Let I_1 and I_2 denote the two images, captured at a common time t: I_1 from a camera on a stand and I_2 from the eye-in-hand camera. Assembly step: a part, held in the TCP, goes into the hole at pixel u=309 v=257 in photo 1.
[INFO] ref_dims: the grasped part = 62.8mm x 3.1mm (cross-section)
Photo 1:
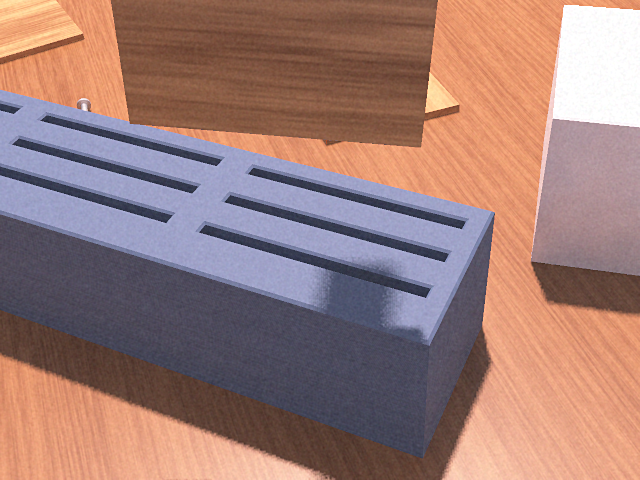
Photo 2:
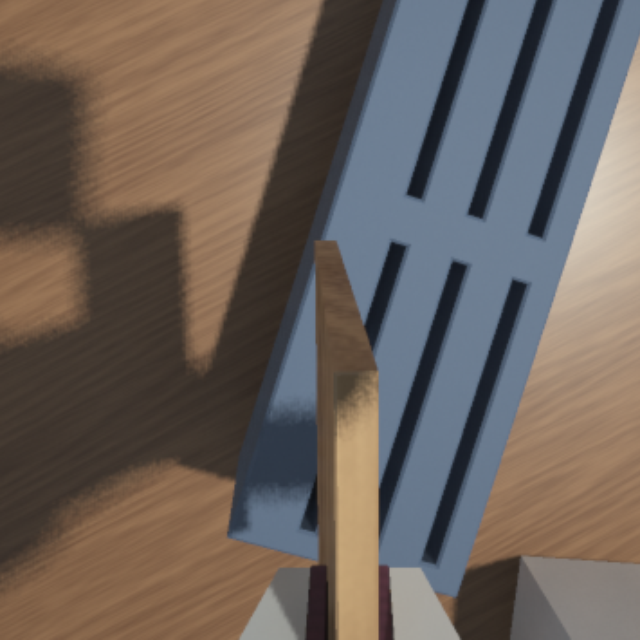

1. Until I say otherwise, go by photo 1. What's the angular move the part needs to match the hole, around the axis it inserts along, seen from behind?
18 degrees clockwise

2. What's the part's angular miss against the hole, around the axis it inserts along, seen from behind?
18 degrees counterclockwise

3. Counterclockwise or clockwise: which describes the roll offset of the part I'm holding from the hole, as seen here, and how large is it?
Counterclockwise, 18°.

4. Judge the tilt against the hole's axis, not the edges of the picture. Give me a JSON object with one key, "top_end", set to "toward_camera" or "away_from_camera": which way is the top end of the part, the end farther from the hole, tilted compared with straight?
{"top_end": "toward_camera"}

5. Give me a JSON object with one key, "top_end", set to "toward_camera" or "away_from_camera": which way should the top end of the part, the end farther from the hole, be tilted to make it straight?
{"top_end": "away_from_camera"}

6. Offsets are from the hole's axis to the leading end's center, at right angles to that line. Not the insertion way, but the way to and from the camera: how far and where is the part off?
6.8 mm too close to the camera

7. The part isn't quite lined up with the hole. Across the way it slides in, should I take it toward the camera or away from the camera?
away

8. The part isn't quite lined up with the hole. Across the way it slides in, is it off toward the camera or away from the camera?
toward

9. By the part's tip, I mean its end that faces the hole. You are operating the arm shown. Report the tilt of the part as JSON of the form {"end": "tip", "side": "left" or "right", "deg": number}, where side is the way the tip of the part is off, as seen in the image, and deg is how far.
{"end": "tip", "side": "left", "deg": 3}

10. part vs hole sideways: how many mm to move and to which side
5.9 mm, right

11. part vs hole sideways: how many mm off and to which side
5.9 mm, left

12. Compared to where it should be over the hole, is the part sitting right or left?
left
